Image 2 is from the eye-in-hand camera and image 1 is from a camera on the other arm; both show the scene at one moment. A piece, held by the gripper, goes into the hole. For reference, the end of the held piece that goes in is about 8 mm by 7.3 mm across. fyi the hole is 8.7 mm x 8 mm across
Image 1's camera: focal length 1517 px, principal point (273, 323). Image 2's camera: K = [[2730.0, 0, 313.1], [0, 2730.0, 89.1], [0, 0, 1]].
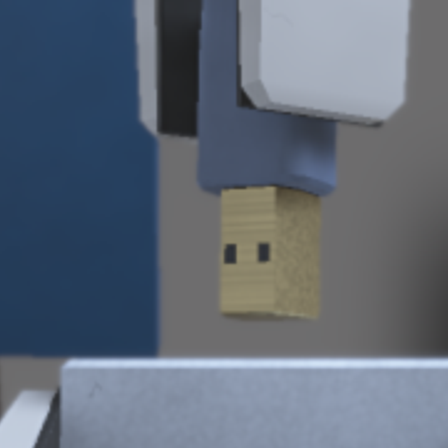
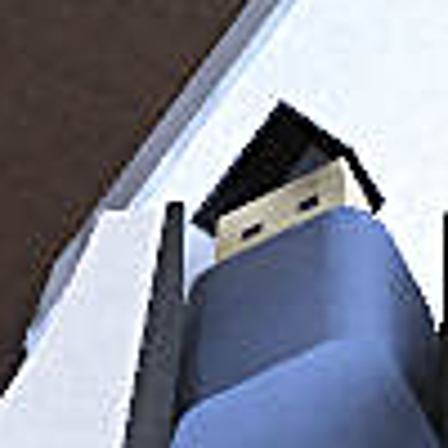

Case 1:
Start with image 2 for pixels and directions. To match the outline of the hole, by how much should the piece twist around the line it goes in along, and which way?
Anticlockwise, 27°.
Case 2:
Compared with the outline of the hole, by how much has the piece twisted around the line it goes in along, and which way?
Clockwise, 27°.
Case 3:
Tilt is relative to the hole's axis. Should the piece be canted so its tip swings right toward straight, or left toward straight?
Right
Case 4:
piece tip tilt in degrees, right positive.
-2
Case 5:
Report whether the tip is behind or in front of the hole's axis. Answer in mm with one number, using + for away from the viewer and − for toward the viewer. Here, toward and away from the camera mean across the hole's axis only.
1
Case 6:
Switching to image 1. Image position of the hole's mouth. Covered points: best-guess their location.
(263, 370)
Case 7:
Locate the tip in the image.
(264, 317)
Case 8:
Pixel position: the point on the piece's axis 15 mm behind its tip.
(267, 160)
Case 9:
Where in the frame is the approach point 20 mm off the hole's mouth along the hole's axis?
(263, 163)
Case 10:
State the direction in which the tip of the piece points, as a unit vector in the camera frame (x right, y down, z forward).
[-0.02, 1.00, -0.08]
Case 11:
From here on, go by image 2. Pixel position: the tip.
(310, 240)
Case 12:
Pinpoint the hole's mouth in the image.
(294, 201)
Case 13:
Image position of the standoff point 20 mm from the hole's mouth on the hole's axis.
(277, 320)
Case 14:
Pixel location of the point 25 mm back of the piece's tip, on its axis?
(309, 408)
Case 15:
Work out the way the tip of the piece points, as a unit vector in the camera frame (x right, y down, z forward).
[0.00, -0.27, 0.96]
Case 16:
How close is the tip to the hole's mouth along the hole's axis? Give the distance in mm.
5 mm
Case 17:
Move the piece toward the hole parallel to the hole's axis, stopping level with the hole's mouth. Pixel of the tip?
(313, 213)
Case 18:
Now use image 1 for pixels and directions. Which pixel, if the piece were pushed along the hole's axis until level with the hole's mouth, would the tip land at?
(264, 369)
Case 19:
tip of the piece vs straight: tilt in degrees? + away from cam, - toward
+2°
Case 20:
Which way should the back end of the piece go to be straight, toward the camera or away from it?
Away from the camera, by 2°.
